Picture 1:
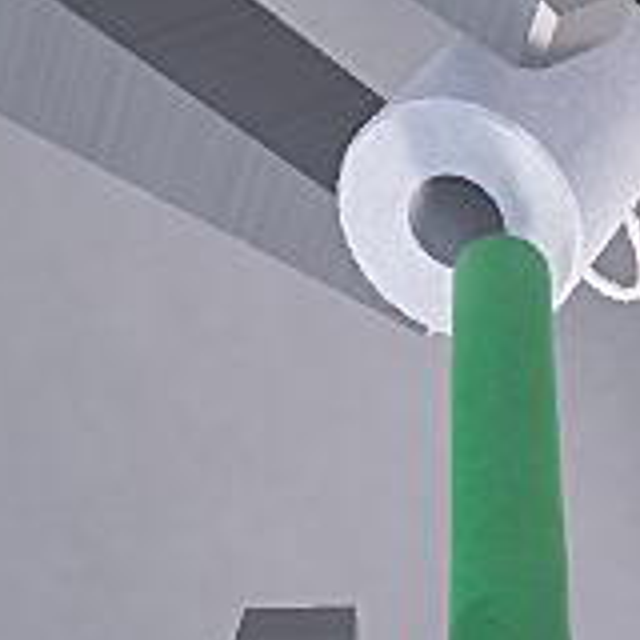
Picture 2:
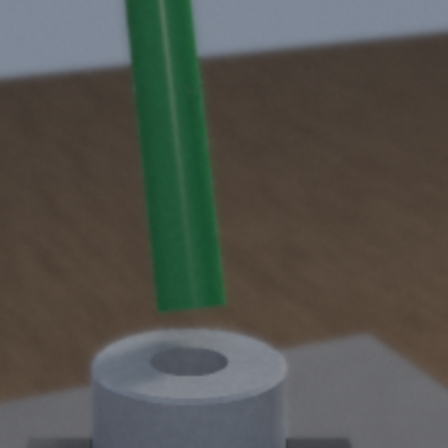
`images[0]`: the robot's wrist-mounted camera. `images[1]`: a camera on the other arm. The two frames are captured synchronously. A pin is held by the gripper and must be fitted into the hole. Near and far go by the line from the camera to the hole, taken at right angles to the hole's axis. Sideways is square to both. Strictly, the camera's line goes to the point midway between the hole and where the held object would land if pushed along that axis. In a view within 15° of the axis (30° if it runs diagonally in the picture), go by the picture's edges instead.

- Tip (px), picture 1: (501, 278)
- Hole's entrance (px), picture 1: (456, 222)
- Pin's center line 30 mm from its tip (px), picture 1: (507, 546)
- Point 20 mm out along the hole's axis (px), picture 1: (330, 368)
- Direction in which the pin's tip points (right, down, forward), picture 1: [-0.02, -0.35, 0.94]
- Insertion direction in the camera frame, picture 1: [0.36, -0.32, 0.88]
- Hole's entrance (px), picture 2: (189, 361)
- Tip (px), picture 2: (191, 309)
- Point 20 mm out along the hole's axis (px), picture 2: (189, 143)
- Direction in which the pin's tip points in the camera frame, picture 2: [0.11, 0.97, -0.20]
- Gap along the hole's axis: 0.32 cm
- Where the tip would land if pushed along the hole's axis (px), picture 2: (191, 342)
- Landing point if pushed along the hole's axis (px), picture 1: (519, 256)
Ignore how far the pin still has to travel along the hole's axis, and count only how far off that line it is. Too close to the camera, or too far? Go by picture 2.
Too far.
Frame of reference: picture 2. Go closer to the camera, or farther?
Closer.
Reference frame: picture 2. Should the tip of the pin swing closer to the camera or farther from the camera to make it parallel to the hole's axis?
Farther
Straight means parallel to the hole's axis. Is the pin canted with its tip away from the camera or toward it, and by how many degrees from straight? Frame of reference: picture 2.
Tip toward the camera, 21°
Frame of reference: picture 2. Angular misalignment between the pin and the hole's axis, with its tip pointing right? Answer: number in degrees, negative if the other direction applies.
6
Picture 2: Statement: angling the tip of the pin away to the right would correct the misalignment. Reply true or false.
false
